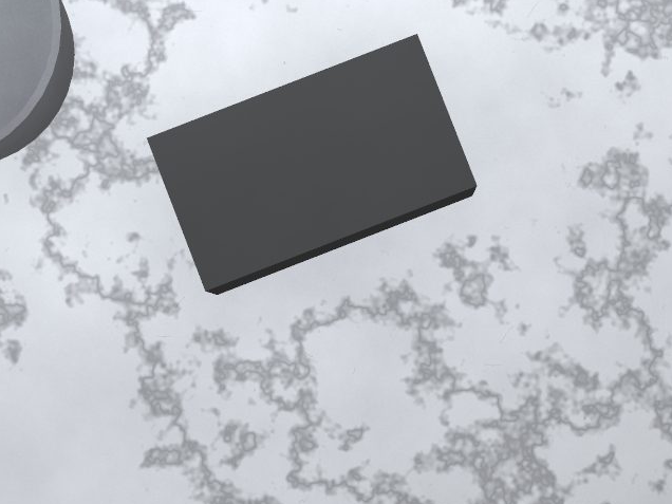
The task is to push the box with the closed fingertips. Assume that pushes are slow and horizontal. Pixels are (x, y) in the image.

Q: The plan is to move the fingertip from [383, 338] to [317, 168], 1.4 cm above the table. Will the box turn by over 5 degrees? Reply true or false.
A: false
